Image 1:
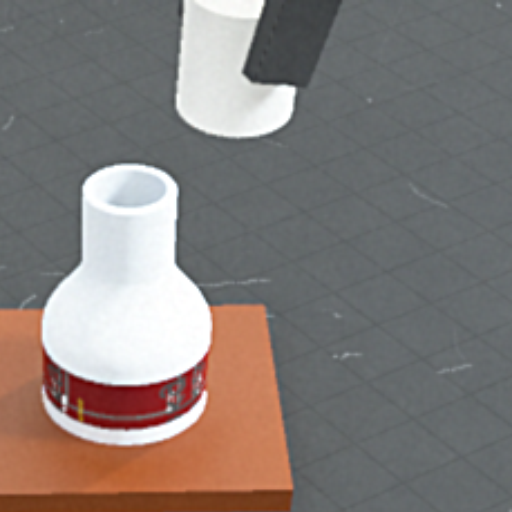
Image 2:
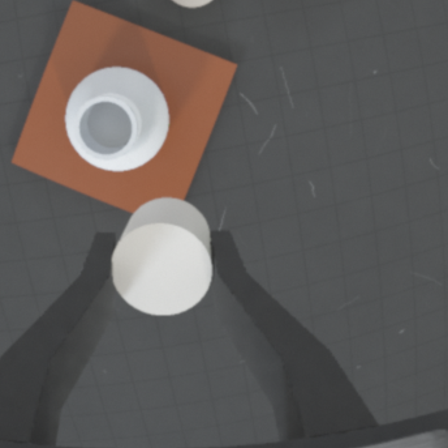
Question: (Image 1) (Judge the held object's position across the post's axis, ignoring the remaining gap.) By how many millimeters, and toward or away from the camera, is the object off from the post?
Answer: 32.4 mm away from the camera.

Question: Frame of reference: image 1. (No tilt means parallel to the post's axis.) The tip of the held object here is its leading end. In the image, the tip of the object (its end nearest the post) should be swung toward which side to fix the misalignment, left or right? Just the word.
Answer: right

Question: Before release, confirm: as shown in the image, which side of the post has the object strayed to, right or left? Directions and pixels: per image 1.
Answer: Right

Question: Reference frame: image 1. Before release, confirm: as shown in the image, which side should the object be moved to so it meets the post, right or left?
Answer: Left

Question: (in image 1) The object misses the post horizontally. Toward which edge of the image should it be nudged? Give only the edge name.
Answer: left

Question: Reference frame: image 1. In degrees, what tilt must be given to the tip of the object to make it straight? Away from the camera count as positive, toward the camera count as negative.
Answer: -3°

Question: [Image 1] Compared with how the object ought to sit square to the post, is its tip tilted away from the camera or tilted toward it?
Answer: Away from the camera

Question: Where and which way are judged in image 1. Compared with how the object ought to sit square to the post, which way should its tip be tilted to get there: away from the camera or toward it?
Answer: Toward it
